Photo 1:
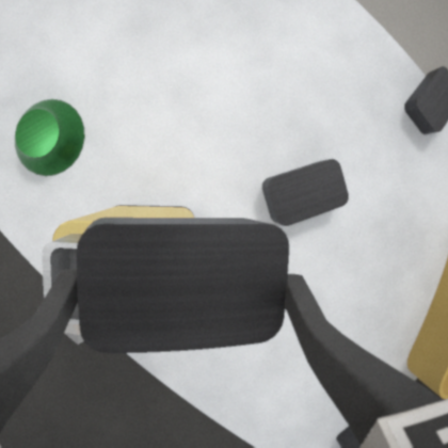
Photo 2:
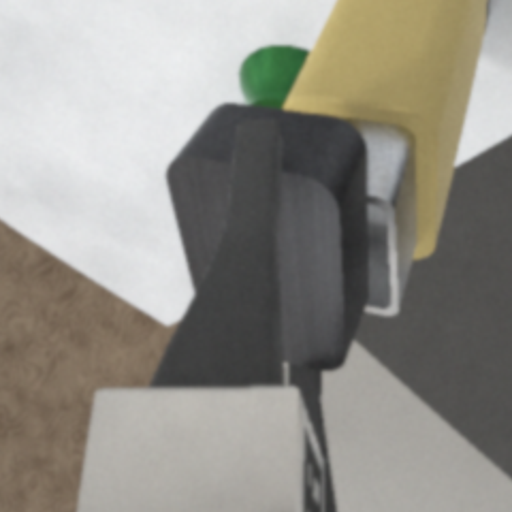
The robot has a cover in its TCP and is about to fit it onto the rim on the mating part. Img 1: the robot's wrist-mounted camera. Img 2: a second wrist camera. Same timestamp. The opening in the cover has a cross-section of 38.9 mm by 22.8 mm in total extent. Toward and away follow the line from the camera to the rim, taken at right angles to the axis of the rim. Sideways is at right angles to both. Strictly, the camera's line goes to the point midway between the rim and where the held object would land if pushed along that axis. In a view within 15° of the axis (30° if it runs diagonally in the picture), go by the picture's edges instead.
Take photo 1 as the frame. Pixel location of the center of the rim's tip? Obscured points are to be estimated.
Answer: (114, 287)

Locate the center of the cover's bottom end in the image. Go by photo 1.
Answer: (176, 273)

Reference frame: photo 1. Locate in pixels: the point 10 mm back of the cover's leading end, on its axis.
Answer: (184, 285)

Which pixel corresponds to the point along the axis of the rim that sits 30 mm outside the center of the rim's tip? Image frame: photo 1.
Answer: (80, 337)

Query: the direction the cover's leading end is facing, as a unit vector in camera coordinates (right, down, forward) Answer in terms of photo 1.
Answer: [-0.19, -0.02, 0.98]

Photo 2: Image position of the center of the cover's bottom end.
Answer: (293, 215)

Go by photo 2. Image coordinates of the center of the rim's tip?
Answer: (339, 255)

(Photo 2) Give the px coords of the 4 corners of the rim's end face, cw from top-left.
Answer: (267, 178), (394, 199), (398, 318), (297, 297)

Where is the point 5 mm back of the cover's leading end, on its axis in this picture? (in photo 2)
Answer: (282, 235)

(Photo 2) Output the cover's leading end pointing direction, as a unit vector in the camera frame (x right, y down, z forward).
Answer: [0.31, -0.62, 0.72]

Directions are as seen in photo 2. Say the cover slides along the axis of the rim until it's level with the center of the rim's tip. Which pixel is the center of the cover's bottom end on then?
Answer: (300, 197)

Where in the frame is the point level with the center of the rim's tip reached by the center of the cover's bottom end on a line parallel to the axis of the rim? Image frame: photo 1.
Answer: (176, 269)

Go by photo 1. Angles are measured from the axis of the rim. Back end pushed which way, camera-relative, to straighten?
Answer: Away from the camera.

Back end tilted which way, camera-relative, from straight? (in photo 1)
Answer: Toward the camera.

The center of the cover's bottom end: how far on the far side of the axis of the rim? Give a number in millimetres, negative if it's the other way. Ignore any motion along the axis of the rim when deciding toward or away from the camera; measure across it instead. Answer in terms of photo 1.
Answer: -10.5

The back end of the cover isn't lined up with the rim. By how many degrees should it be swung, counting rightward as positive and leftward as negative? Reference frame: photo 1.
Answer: -10°

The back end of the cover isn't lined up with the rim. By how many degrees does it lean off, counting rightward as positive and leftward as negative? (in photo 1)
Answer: +10°

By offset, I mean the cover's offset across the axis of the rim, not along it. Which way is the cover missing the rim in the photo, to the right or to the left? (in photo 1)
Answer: It's missing it to the right.

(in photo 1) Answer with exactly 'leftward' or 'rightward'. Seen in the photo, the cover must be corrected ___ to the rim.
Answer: leftward

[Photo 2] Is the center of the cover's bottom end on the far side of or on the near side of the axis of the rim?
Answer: Near side

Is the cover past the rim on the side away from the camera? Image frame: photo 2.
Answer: No
